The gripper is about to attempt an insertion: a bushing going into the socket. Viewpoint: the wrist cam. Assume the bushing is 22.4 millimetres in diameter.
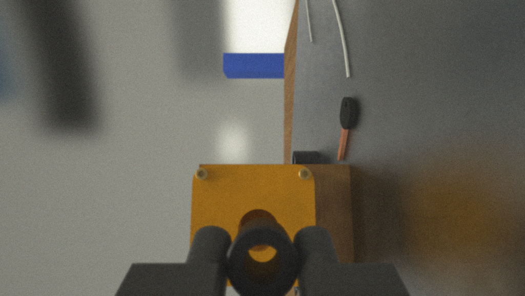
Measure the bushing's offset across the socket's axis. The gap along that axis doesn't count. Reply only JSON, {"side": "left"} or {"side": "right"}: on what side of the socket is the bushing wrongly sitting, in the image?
{"side": "right"}
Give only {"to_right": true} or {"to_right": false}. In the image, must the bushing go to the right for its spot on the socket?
{"to_right": false}
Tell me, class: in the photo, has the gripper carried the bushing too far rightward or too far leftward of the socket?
It has carried it too far rightward.
